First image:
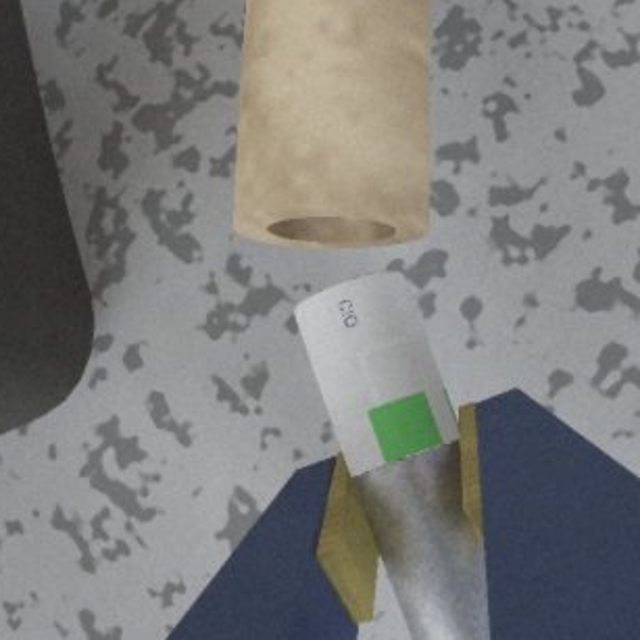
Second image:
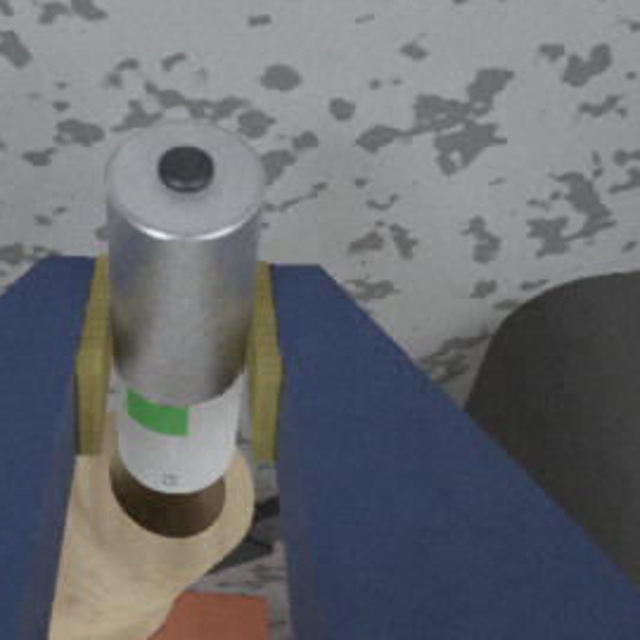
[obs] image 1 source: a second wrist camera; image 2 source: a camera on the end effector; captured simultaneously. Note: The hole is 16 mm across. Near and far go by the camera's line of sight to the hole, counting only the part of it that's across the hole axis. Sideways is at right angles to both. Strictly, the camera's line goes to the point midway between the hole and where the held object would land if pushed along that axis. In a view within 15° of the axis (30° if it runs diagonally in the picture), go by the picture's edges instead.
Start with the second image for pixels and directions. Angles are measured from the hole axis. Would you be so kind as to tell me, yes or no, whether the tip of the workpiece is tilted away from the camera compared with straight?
Yes
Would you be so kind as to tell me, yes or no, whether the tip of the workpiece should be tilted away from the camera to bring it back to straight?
No
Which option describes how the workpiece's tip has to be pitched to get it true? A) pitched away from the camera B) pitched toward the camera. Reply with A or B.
B
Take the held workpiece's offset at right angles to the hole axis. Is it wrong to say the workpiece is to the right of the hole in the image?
Yes
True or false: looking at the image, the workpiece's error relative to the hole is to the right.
False
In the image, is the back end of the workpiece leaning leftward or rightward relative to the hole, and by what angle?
Leftward, 17°
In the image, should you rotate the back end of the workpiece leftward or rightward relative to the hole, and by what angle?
Rightward, 17°
